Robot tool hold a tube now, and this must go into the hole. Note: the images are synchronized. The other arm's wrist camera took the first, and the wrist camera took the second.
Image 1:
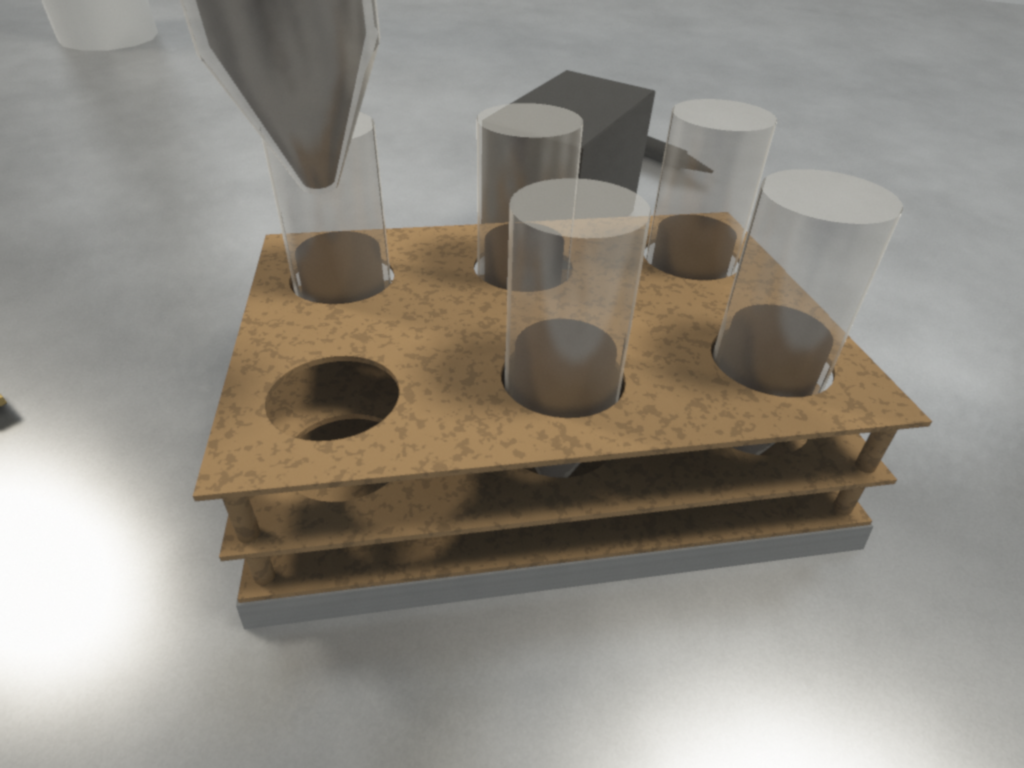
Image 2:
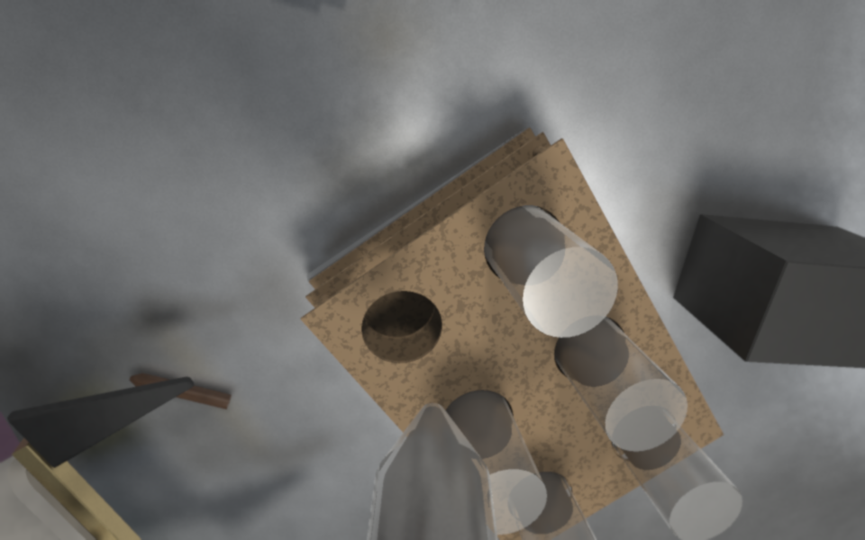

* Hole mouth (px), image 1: [333, 395]
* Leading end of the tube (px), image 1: [319, 183]
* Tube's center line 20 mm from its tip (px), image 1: [297, 77]
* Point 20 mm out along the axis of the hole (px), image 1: [319, 325]
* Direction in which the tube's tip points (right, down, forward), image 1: [-0.03, 0.66, 0.75]
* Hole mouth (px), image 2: [402, 328]
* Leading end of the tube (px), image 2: [432, 412]
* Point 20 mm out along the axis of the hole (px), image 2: [407, 354]
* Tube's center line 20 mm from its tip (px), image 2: [432, 464]
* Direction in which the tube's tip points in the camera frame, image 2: [0.00, -0.43, 0.90]
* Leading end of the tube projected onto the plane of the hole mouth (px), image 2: [414, 332]
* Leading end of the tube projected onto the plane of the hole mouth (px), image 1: [353, 386]
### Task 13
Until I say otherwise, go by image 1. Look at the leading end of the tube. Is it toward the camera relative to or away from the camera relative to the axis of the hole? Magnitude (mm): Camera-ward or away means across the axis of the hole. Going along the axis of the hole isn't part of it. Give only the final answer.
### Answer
2 mm away
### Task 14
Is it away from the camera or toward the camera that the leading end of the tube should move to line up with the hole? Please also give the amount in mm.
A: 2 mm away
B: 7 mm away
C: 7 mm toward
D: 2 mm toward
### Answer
D
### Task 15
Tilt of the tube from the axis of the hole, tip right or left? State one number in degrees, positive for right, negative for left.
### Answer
2
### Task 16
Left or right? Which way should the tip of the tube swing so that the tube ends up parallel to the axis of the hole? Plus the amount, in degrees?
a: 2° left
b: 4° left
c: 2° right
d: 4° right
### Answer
a
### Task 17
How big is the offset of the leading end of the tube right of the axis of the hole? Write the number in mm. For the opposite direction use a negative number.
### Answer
5
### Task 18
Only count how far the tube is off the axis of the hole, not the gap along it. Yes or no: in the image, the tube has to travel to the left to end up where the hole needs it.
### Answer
Yes
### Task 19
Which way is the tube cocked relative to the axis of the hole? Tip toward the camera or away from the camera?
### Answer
Away
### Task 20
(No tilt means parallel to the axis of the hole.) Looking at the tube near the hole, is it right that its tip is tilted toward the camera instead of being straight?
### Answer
No
